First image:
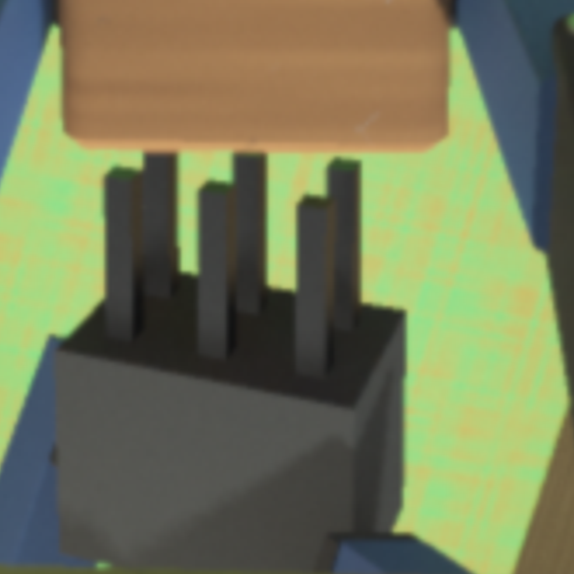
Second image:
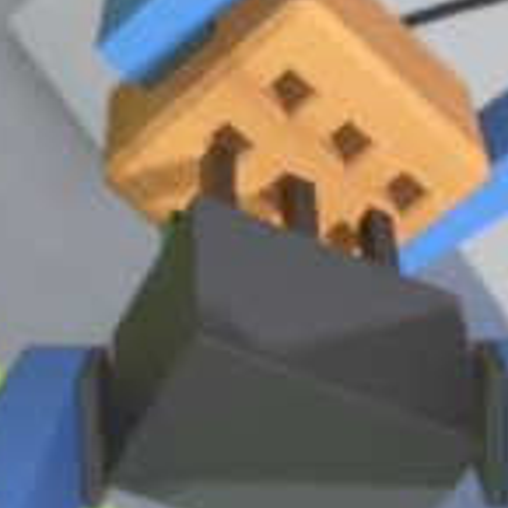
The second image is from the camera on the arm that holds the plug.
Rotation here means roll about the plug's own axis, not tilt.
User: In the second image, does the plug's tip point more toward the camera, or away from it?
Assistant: away
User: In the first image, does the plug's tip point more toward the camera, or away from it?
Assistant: toward
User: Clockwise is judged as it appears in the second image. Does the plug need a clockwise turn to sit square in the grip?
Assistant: no
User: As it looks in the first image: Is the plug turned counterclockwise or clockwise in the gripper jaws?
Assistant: counterclockwise
